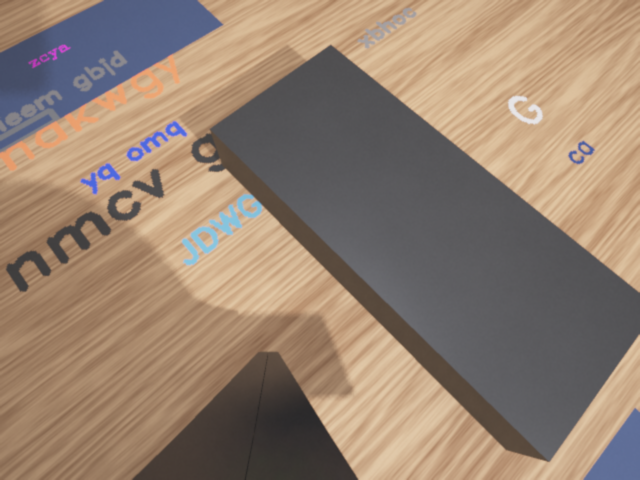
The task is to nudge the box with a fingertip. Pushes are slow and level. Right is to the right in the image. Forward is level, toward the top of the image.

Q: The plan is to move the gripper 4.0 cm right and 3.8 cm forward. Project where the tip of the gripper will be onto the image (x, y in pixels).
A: (398, 233)

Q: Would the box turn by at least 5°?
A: No
